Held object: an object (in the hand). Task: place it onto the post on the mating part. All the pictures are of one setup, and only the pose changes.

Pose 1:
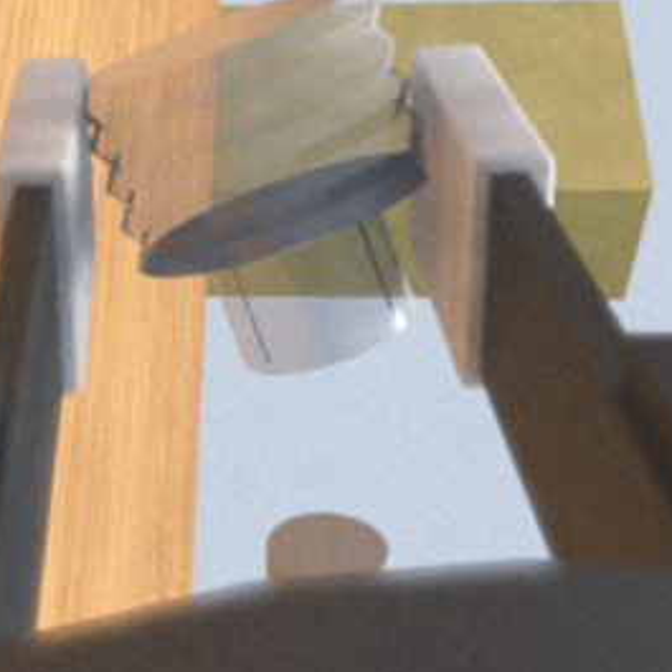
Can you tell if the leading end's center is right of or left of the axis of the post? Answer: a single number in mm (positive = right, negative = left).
0.2
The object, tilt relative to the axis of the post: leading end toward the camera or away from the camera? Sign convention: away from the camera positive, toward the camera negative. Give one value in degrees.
-8.4
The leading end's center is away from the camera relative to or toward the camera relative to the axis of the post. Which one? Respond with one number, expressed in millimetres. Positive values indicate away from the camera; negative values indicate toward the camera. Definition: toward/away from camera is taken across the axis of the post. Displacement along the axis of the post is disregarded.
-4.1
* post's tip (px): (327, 547)

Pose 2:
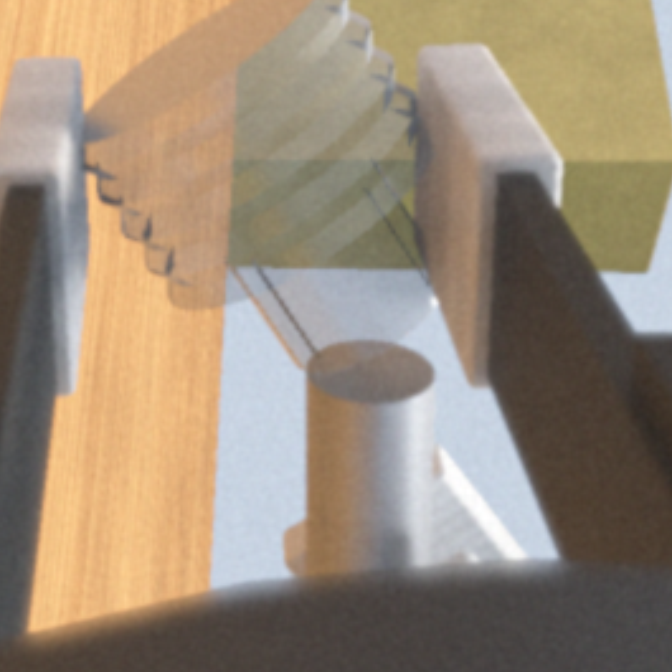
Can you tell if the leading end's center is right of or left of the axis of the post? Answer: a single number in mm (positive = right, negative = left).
-0.1
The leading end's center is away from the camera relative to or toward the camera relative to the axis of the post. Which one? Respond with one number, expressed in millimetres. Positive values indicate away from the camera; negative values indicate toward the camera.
0.0
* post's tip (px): (369, 370)

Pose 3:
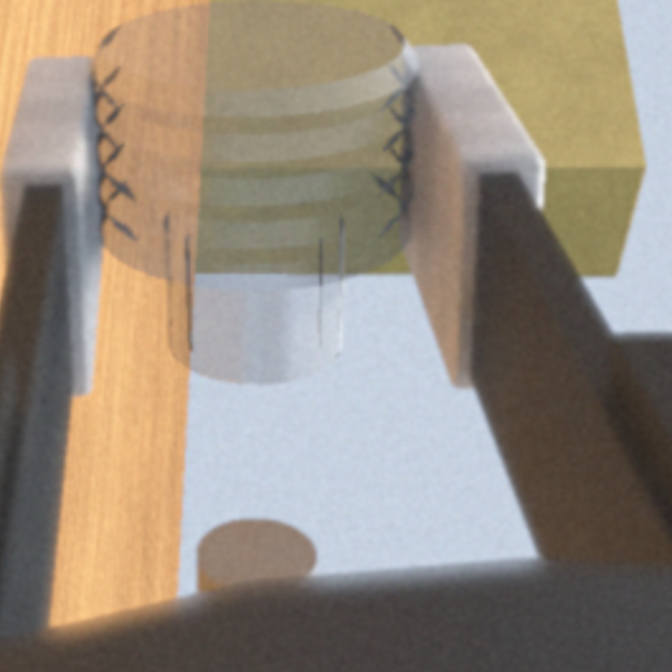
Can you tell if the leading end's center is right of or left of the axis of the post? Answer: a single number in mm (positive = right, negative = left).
0.0
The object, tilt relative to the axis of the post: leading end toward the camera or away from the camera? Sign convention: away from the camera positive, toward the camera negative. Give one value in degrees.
0.0
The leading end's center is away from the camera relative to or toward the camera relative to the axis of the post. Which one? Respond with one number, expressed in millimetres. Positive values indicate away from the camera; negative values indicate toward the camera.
0.0
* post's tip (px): (256, 554)

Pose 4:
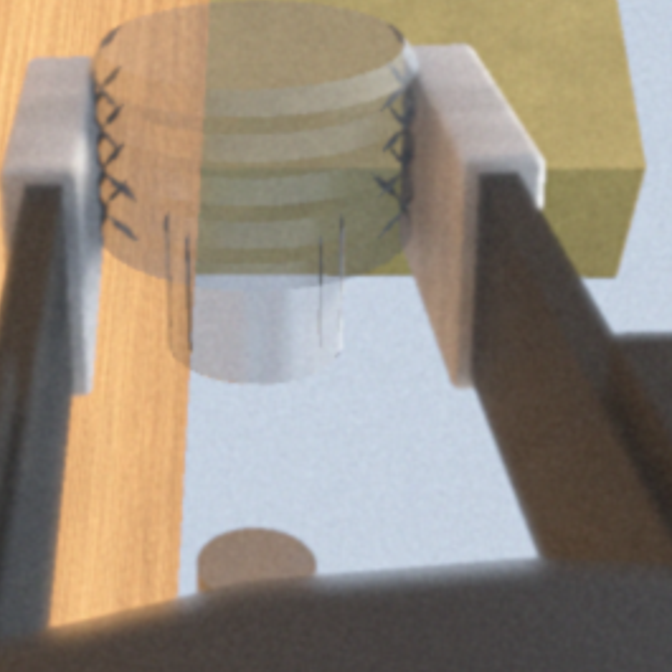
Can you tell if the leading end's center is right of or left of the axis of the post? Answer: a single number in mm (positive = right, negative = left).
0.0
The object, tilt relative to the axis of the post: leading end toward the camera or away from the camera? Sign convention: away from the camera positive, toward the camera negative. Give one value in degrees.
0.0
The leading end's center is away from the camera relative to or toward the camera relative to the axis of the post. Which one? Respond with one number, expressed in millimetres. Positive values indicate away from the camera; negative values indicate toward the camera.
0.0
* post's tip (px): (256, 563)
